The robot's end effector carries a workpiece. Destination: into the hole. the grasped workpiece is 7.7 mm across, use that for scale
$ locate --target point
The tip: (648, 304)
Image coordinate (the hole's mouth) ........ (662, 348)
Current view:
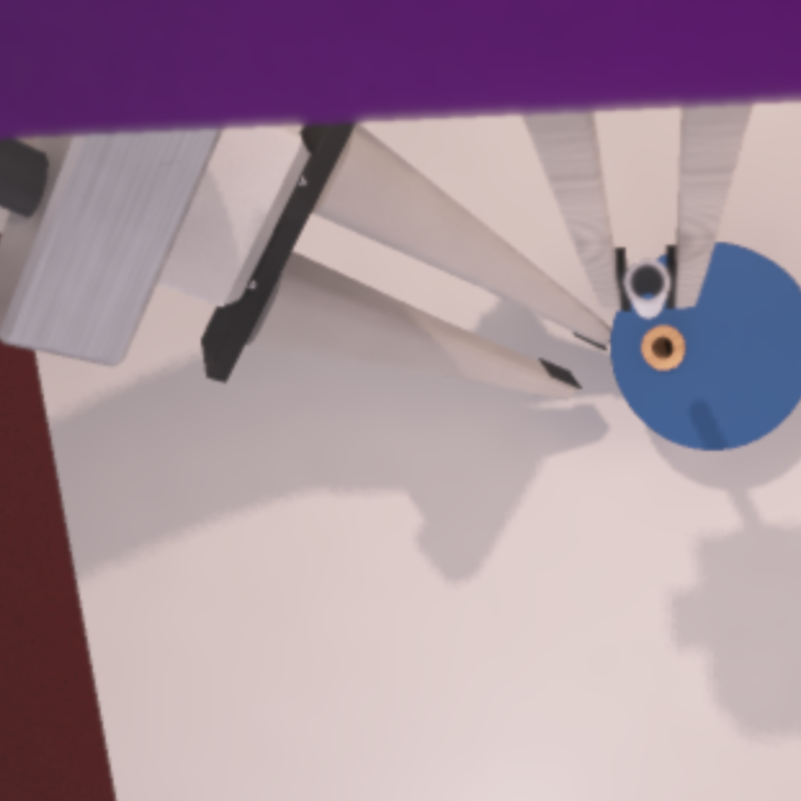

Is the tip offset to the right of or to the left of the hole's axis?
right

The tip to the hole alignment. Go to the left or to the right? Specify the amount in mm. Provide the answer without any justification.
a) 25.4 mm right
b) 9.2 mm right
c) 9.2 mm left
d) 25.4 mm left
c

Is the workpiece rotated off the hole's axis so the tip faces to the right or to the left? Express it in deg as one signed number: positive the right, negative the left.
-12

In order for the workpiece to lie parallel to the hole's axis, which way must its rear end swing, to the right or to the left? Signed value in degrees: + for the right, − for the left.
-12

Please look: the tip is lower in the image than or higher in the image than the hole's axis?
higher

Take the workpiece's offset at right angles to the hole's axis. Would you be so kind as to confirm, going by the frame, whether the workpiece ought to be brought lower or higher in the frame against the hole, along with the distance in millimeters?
Lower, 16.7 mm

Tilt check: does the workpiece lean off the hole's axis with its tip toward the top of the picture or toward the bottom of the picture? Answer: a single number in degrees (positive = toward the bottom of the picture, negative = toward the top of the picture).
+3

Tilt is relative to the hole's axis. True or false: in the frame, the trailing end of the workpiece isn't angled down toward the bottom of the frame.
True

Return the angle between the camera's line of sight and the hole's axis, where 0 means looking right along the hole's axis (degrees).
12°

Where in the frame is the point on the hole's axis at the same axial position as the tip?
(618, 362)

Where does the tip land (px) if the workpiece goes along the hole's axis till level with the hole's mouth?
(687, 301)
